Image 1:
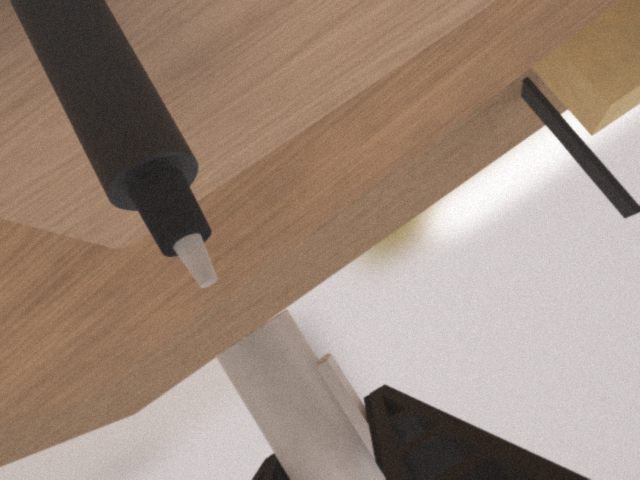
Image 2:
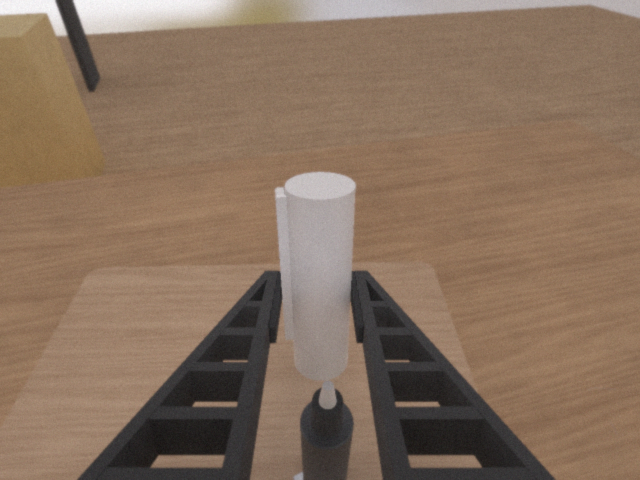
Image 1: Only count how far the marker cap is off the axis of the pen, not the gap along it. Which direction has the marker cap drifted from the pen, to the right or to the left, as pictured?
It has drifted to the right.
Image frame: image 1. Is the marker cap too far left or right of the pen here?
right
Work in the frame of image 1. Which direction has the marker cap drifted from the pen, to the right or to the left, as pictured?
It has drifted to the right.
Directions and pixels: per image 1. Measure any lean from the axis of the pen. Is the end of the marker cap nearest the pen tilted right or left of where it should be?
left
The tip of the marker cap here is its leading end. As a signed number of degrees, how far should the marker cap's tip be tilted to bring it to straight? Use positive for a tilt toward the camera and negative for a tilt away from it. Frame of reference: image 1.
-9°
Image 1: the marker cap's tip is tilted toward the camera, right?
yes
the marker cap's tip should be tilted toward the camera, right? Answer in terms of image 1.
no
